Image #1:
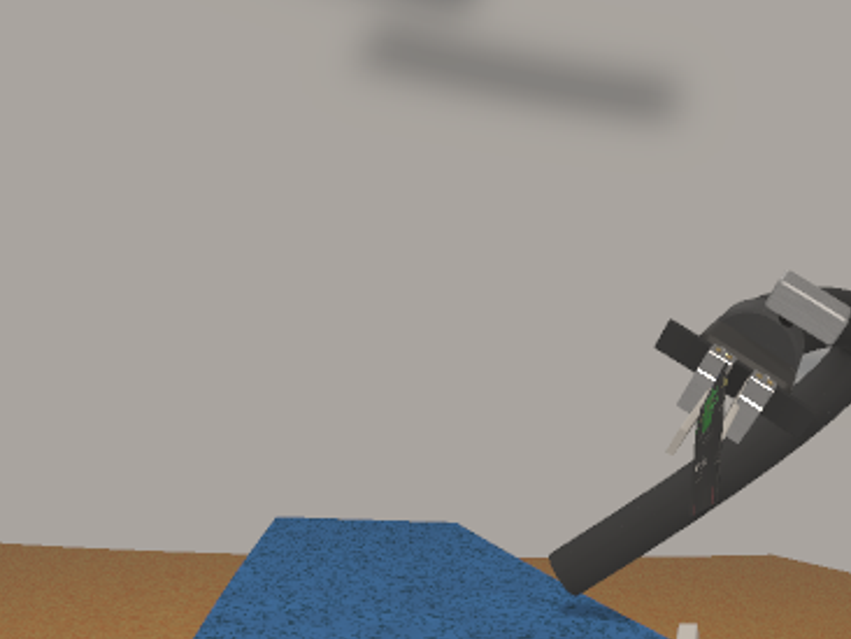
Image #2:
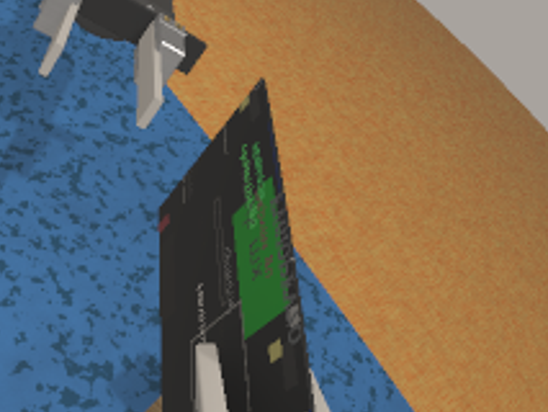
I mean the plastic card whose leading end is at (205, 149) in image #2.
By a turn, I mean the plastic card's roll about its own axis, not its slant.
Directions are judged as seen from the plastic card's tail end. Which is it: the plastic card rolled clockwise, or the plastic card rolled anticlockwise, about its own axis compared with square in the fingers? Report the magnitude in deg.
Clockwise, 27°
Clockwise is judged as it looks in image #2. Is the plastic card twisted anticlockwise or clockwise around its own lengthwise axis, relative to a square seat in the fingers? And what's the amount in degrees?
Clockwise, 27°
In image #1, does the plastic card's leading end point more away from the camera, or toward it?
Toward
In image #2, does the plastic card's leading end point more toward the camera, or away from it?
Away
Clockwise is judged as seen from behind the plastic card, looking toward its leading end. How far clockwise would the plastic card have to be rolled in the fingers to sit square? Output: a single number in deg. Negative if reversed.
-27
